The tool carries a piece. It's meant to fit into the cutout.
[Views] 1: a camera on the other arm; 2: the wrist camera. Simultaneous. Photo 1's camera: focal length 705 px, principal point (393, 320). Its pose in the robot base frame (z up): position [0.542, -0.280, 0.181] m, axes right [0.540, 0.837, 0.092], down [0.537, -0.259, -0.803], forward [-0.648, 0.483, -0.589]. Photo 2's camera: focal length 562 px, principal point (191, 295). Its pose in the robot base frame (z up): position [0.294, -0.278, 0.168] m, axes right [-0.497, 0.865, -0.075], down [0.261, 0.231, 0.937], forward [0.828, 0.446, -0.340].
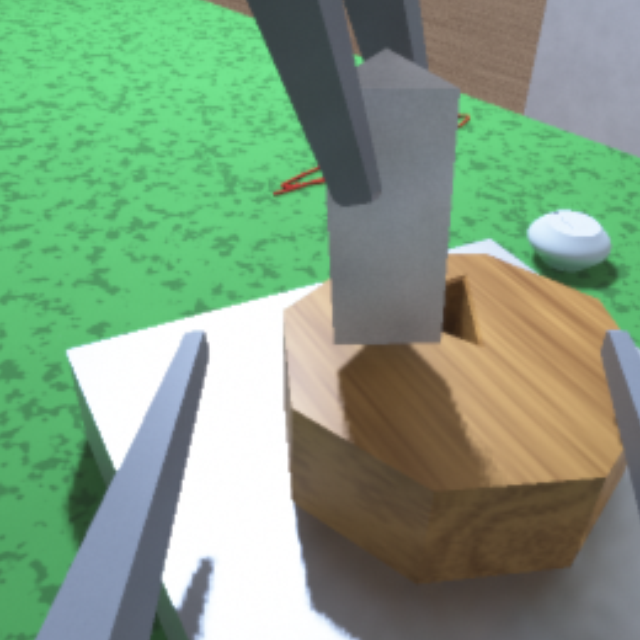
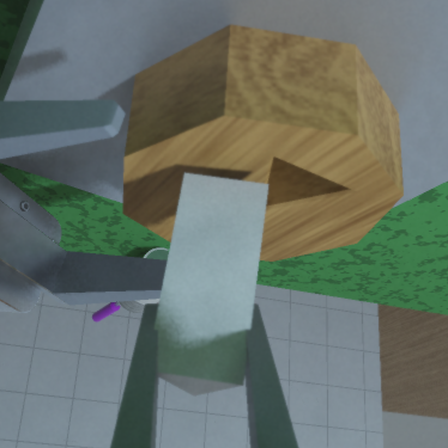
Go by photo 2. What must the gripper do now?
Tilt the piece's tail end 4° to the right and 3° further from the camera, pivoting on its tip. Turn it 30° clockwise, as seen from its tail end. Shift the piece 22.4 mm to the right and 7.2 mm further from the camera. Then push it straight in.
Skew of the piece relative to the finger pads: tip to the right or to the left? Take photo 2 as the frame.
right
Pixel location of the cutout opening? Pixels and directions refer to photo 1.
(438, 306)
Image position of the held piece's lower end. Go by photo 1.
(386, 324)
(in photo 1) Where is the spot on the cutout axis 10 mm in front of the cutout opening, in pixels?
(443, 276)
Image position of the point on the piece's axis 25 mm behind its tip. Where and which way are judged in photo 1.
(387, 239)
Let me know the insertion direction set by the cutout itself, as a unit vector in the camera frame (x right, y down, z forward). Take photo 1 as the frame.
[-0.09, 0.80, 0.59]
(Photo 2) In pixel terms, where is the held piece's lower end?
(225, 192)
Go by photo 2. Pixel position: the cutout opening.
(295, 188)
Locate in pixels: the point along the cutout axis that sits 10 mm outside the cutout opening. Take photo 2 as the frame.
(294, 215)
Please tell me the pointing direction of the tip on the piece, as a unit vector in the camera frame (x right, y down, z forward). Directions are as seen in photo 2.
[0.16, -0.91, 0.38]
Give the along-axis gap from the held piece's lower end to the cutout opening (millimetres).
6.2 mm
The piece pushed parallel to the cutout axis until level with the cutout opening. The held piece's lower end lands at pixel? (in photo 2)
(226, 175)
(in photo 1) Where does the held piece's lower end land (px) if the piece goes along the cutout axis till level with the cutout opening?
(384, 343)
